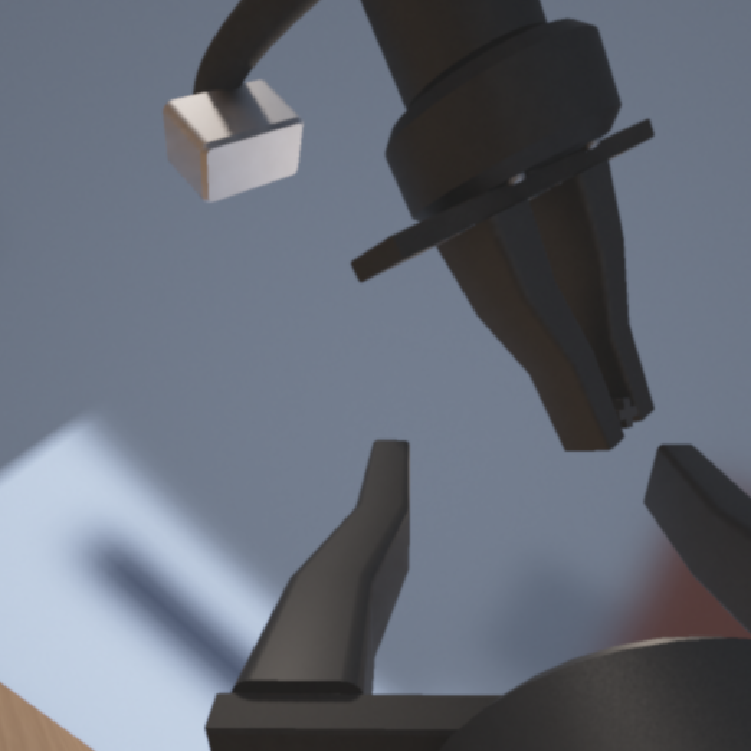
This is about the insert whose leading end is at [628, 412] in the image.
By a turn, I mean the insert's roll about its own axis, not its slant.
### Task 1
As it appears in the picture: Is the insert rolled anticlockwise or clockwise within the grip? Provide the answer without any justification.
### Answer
clockwise
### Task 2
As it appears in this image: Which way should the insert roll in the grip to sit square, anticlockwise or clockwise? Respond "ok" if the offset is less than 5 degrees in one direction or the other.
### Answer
anticlockwise
